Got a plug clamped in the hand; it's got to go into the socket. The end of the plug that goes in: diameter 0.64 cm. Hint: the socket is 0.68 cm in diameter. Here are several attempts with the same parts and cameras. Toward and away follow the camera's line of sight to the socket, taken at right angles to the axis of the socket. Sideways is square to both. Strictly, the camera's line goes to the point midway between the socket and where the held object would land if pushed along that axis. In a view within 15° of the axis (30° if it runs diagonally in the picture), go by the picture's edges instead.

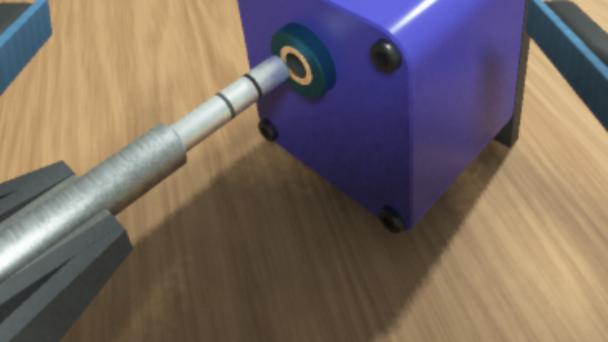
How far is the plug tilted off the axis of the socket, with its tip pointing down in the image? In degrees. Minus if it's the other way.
0.0
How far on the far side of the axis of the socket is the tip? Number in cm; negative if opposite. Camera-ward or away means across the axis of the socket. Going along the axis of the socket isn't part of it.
0.19
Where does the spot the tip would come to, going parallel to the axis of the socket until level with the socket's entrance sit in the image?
(288, 61)

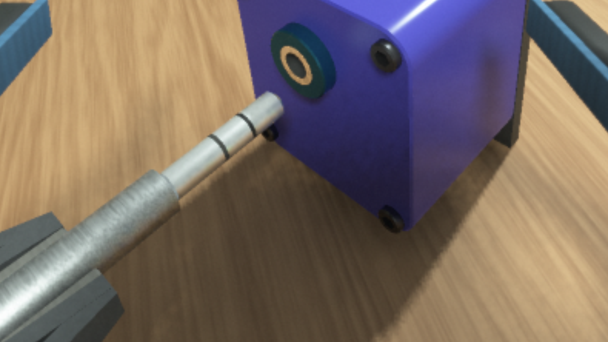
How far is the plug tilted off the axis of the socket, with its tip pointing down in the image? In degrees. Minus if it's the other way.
-1.3
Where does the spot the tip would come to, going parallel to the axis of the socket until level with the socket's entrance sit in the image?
(303, 81)

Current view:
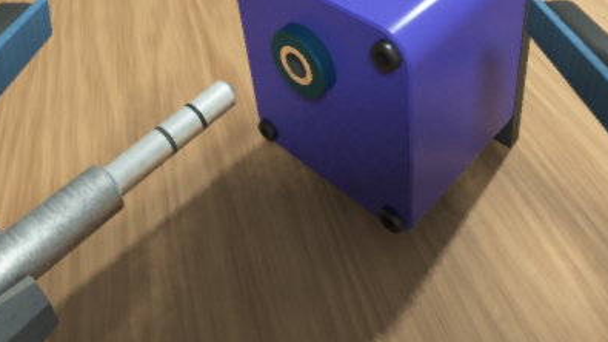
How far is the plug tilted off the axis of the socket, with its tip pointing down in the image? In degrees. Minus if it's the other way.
-3.4
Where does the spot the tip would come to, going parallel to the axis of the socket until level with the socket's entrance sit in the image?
(286, 50)

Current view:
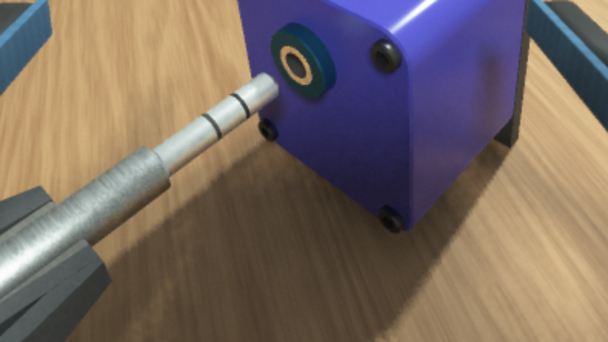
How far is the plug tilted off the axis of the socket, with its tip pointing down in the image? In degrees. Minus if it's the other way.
0.0
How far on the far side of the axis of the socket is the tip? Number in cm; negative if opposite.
0.00
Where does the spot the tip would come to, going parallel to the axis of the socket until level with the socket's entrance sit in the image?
(295, 65)
